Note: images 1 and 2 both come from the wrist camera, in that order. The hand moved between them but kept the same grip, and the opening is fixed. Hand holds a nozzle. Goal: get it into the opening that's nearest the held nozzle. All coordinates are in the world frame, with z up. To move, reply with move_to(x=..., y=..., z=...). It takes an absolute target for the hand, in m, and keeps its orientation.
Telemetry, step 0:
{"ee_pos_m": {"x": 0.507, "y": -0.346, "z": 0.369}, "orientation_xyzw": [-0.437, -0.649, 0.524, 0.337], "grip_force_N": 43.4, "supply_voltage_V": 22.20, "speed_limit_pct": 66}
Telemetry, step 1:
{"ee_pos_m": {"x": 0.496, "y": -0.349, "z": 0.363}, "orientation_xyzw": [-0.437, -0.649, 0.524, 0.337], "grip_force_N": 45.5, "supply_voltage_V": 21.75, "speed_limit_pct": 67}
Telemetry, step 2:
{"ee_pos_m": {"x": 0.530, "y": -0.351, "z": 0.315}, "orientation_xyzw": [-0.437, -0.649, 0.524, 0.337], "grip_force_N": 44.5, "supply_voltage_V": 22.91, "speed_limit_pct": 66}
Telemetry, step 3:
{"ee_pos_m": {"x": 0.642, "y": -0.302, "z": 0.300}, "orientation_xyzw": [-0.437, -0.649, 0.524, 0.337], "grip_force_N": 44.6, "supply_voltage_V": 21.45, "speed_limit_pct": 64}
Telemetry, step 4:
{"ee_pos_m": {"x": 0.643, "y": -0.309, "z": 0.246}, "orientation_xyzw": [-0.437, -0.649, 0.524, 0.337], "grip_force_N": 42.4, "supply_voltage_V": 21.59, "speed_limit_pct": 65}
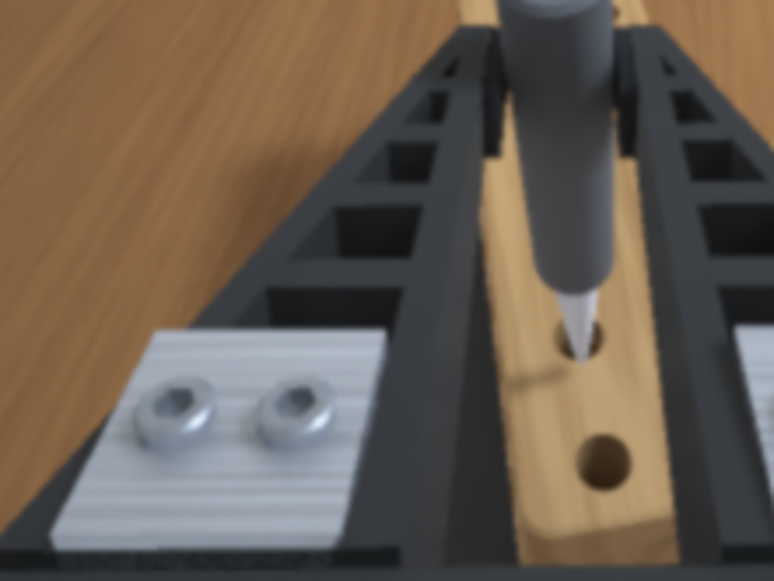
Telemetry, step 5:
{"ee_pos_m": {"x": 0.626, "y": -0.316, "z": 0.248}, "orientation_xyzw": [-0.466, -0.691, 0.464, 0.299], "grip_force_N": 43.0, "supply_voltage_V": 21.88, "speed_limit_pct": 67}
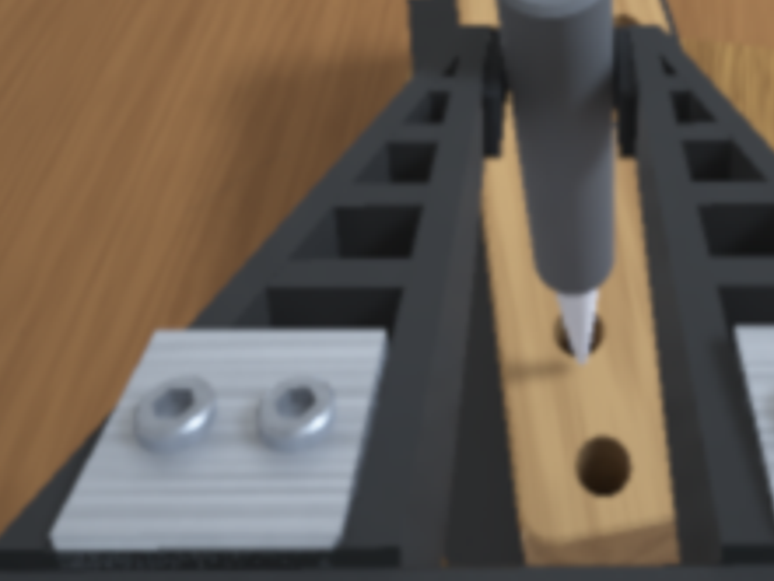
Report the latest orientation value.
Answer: [-0.466, -0.691, 0.464, 0.299]
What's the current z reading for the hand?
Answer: 0.248
